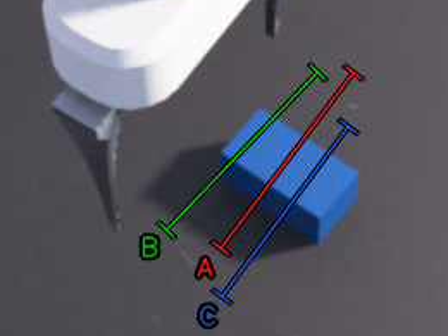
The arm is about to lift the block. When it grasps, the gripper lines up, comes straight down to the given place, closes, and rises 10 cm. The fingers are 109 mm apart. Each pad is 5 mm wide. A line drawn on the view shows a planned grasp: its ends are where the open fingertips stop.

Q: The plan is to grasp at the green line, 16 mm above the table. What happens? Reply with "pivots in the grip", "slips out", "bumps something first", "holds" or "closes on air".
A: holds
